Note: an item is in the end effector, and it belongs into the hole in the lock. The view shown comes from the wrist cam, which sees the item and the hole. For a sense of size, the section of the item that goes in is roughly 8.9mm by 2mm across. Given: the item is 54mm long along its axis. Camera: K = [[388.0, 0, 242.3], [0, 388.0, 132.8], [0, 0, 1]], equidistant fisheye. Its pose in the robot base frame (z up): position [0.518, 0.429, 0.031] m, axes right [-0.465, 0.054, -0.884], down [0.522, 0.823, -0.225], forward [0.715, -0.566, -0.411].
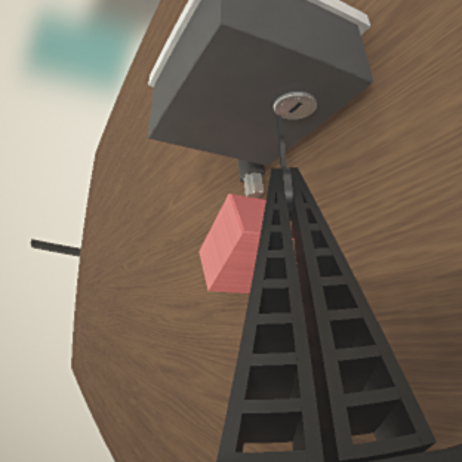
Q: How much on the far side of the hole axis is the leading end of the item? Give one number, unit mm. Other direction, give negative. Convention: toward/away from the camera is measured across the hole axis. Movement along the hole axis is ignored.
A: 2
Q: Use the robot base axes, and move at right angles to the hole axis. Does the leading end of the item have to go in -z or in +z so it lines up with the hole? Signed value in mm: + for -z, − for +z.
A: 5
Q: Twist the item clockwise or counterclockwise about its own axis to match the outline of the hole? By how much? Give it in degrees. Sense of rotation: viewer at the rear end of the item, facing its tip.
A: Hard to tell from this view: probably between 50 degrees clockwise and 17 degrees clockwise. A closer look or another angle would help.
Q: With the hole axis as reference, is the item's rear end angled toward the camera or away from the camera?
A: toward
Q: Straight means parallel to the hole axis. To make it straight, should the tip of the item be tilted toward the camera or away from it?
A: The tip should be tilted 9° toward the camera.
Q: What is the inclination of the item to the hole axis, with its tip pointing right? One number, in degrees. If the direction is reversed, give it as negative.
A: -1
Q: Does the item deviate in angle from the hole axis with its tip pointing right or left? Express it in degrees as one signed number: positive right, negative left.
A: -1
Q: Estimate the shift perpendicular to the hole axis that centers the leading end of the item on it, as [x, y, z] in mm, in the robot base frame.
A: [-6.7, 0.5, -5.2]
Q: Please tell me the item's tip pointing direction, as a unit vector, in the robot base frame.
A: [0.06, -0.99, -0.09]
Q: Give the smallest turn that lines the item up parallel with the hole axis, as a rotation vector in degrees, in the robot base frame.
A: [-5, 0, -8]
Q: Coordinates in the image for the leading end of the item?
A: (279, 116)
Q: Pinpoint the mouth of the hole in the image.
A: (295, 107)
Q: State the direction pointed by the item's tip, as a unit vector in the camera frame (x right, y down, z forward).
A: [-0.01, -0.77, 0.64]
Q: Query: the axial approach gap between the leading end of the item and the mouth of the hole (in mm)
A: 3
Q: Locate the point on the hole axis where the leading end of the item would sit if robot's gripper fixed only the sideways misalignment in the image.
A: (296, 112)
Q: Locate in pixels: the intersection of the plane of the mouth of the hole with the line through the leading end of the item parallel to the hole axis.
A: (278, 112)
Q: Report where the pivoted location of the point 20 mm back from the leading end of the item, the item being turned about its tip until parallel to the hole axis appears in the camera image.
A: (282, 153)
